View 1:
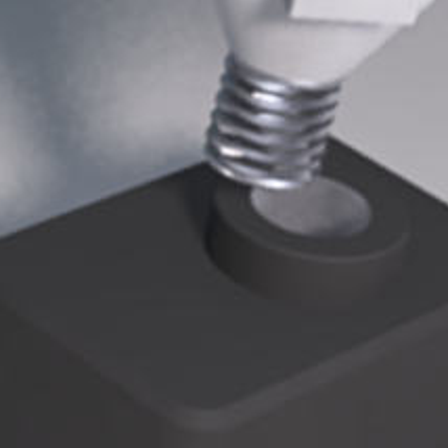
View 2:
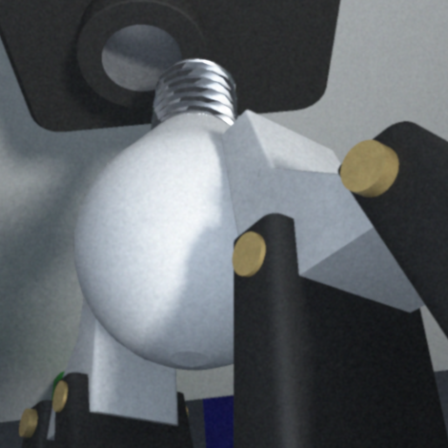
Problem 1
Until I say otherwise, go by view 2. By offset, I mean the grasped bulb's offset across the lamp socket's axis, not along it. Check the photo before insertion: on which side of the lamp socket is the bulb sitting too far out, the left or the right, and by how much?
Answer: The right, 11 mm
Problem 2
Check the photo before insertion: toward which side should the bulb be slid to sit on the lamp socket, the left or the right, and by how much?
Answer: The left, 11 mm
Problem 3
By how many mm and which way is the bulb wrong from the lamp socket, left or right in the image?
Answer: 11 mm right
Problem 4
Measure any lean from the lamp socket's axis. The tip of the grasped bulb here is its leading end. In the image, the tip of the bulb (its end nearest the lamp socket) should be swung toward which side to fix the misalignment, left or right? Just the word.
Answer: left
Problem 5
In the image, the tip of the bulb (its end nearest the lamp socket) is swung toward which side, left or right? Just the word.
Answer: right
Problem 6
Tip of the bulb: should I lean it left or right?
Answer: Left.
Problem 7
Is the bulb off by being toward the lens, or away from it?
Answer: Away from the lens, 2 mm.
